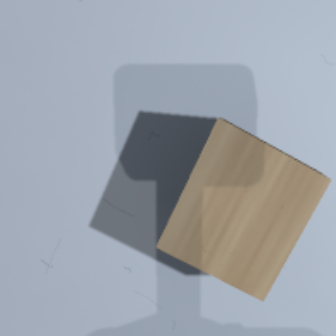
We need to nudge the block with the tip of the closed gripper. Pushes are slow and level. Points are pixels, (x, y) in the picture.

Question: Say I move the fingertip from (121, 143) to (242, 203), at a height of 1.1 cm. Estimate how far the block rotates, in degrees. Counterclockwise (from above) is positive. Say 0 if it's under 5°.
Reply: 0
